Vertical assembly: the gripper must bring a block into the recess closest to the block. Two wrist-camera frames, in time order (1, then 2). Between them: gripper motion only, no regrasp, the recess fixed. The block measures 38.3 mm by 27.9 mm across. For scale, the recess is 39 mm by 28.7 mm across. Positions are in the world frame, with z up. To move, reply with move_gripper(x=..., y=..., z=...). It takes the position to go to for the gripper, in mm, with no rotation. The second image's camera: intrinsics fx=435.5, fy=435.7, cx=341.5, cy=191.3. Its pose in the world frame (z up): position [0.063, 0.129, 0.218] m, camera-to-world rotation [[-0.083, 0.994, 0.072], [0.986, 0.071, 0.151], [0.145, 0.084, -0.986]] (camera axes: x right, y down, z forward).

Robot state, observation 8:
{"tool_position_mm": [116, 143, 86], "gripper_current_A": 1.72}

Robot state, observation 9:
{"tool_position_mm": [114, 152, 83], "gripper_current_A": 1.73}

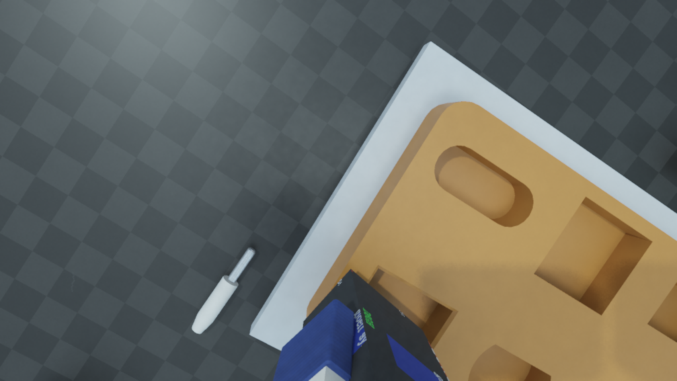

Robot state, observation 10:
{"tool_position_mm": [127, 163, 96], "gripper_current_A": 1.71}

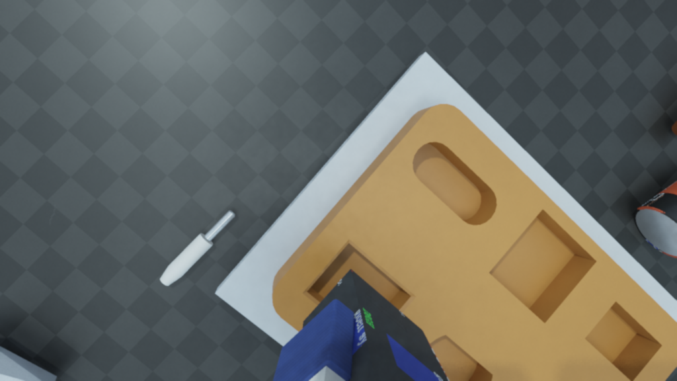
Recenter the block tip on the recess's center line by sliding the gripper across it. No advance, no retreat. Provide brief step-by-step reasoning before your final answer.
Now at [127, 163, 96]
Move by [-4, 3, 0]
x: 127 - 4 = 123
y: 163 + 3 = 166
z: 96 + 0 = 96
Answer: move_gripper(x=123, y=166, z=96)

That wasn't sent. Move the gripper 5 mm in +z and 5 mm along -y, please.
move_gripper(x=127, y=158, z=101)

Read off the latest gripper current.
1.71 A

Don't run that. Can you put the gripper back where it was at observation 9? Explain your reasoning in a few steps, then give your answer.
Now at [127, 163, 96]
Move by [-13, -11, -13]
x: 127 - 13 = 114
y: 163 - 11 = 152
z: 96 - 13 = 83
Answer: move_gripper(x=114, y=152, z=83)
